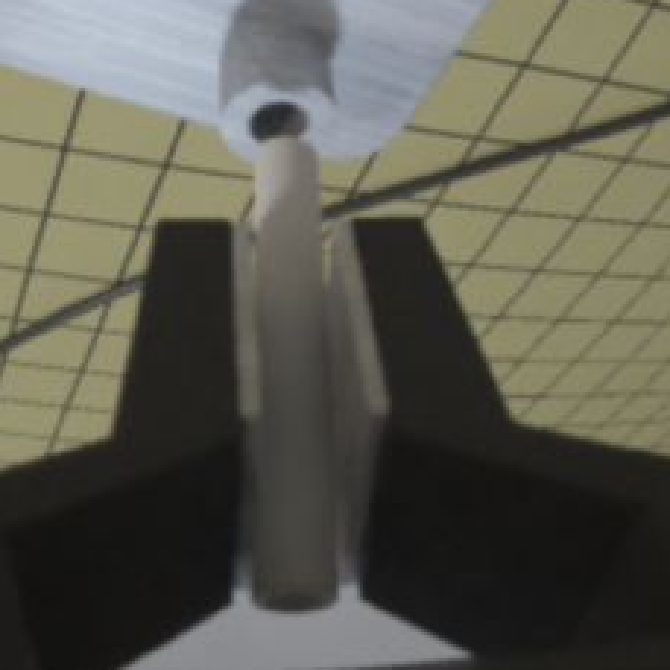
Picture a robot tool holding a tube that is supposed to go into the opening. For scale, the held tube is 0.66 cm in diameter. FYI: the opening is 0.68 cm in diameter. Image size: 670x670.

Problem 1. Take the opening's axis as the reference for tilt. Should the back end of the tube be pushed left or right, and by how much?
Right, 2.3°
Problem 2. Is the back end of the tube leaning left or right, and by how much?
Left, 2.3°
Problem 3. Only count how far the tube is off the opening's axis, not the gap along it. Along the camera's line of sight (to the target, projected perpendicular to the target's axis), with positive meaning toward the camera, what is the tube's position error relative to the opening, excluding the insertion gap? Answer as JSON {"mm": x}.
{"mm": 4}
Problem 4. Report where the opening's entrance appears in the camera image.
(279, 125)
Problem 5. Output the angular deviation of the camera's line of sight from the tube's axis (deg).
45.0°
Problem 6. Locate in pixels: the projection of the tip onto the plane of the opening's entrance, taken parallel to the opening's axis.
(280, 102)
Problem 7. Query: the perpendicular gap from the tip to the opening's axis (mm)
4 mm
